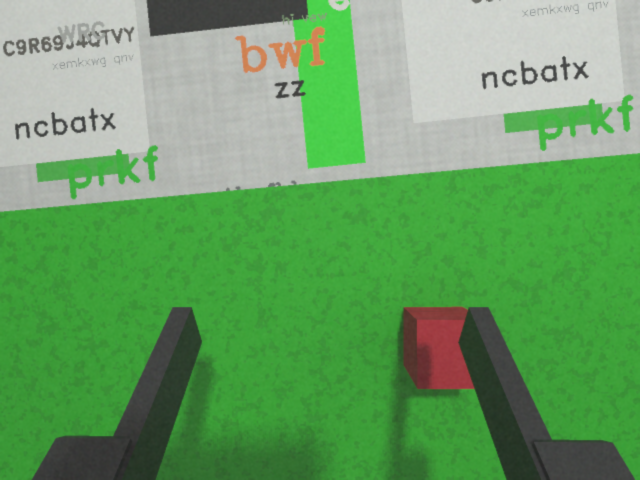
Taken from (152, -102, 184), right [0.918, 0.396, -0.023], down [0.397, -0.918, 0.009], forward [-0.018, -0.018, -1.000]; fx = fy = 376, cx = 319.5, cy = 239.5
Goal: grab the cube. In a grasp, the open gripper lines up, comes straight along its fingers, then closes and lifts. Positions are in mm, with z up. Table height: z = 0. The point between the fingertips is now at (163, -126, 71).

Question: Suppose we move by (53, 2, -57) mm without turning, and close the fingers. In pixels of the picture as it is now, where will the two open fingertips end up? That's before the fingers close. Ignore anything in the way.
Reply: (350, 338) and (530, 338)

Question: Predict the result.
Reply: It's held firmly, and lifts cleanly.
